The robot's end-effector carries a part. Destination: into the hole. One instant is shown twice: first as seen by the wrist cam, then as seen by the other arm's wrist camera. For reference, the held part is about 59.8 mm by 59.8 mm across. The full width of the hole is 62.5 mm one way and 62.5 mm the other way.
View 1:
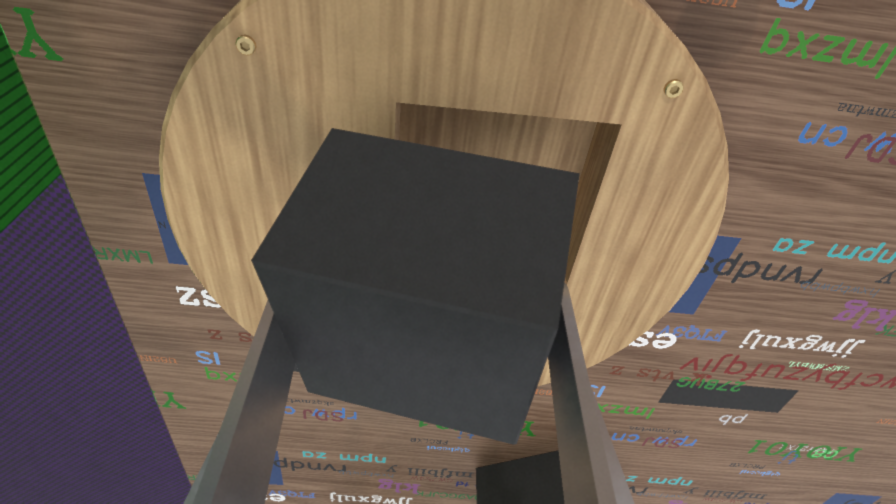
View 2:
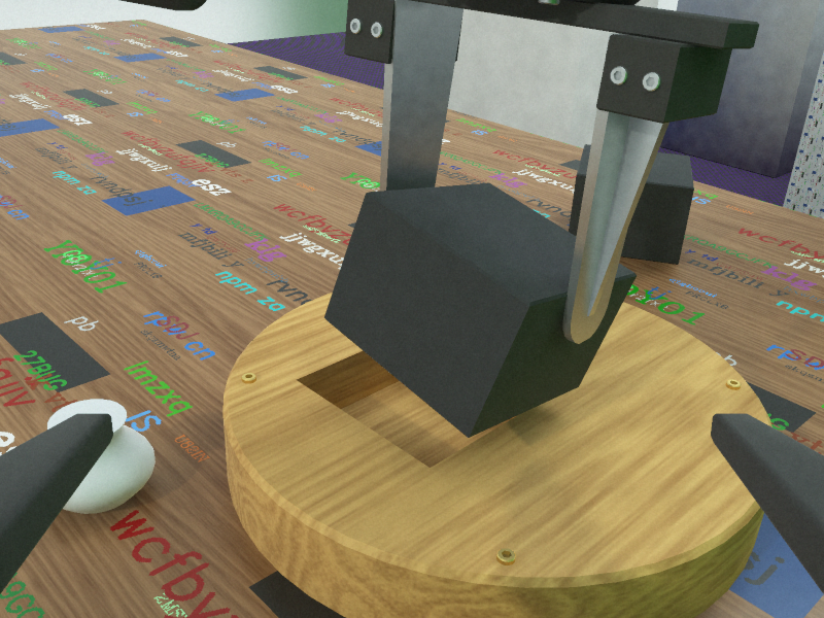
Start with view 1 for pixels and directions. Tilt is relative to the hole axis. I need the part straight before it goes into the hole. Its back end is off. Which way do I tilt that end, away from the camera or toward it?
Toward the camera.
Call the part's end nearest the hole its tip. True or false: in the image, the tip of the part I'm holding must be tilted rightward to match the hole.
False
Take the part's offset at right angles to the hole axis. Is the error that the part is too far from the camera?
No
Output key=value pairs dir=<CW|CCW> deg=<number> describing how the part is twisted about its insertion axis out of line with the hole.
dir=CCW deg=3
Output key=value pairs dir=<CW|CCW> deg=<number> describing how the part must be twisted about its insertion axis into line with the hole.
dir=CW deg=3
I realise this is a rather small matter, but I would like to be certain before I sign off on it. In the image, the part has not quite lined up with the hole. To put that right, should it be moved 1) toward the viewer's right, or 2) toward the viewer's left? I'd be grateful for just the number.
1
